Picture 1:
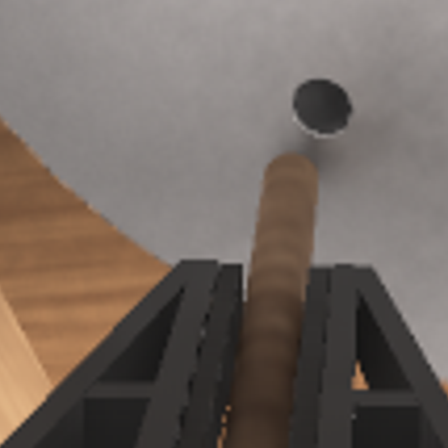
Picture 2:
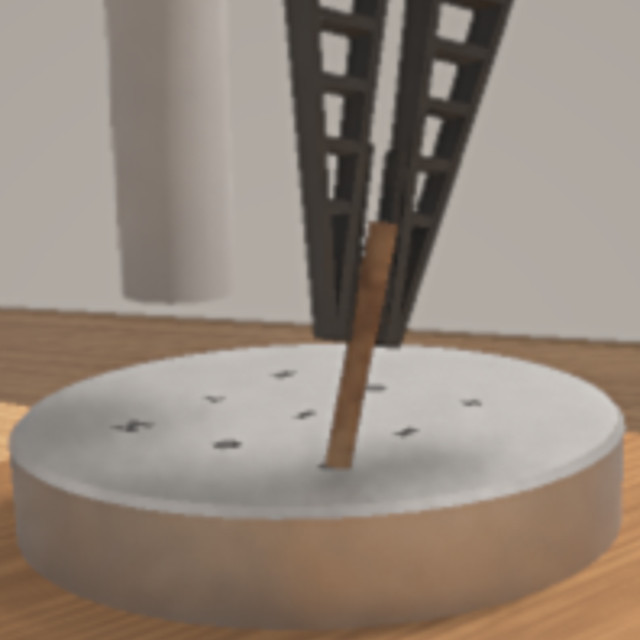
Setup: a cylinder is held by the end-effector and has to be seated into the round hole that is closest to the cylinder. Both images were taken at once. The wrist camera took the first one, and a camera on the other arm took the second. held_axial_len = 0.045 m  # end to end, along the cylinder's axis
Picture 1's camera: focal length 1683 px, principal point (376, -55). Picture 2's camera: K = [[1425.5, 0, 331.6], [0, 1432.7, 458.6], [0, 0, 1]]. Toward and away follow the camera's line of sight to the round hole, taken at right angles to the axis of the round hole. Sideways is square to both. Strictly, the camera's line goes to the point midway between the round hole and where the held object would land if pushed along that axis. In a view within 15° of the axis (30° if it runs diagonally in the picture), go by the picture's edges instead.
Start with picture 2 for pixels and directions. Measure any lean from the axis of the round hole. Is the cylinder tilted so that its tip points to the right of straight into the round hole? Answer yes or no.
no

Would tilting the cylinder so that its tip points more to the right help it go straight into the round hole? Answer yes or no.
yes

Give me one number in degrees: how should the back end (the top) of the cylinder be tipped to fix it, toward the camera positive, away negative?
+7°

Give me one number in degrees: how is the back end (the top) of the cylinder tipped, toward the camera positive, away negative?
-7°

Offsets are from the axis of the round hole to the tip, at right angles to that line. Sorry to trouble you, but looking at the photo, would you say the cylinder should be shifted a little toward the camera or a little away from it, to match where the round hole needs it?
away

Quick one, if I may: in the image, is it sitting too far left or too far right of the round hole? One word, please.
right

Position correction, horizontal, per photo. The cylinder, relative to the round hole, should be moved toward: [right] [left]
Left

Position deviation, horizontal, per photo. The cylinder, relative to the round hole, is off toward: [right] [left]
Right
